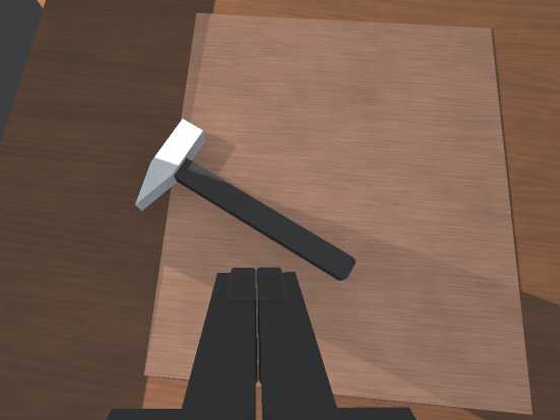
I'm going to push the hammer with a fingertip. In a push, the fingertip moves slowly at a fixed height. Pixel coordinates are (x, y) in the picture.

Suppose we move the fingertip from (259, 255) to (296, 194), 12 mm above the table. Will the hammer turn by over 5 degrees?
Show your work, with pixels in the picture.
In the picture, it goes mostly up.
The center of mass is at (182, 166).
The push's line passes right of the center of mass.
Pushing up, right of the center of mass, turns it counterclockwise.
Answer: Yes.
